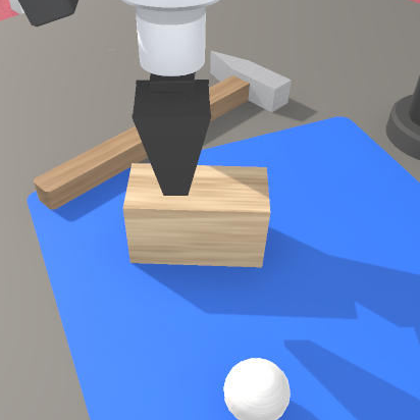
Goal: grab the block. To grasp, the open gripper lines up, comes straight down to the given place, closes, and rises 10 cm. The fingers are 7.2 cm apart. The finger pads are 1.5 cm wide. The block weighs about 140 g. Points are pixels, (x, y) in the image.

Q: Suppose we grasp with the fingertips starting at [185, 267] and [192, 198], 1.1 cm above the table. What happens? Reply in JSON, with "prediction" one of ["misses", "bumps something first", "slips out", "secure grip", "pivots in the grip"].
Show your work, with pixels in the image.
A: Way in: clear.
The fingers overlap it by 4.2 cm from their tips.
Width at the pads: 4.6 cm
Once gripped, the pads press on it head-on.
Weight: about 140 g
Center of mass: [197, 215], 0.6 cm horizontally from the middle of where it's gripped
The pads can hold that.
Answer: {"prediction": "secure grip"}
